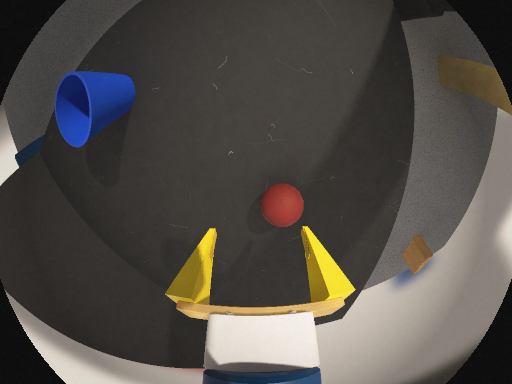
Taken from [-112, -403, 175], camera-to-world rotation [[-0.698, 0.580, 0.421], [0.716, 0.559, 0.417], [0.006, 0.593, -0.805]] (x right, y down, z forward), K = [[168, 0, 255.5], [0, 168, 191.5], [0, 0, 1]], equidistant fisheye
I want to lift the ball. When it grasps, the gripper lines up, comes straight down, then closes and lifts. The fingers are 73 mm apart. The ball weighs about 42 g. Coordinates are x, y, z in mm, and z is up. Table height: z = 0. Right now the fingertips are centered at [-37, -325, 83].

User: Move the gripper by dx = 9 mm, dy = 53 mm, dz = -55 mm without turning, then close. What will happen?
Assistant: It slips out as the fingers close.

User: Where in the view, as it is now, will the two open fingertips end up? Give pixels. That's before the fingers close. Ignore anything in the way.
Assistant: [253, 220] and [310, 218]
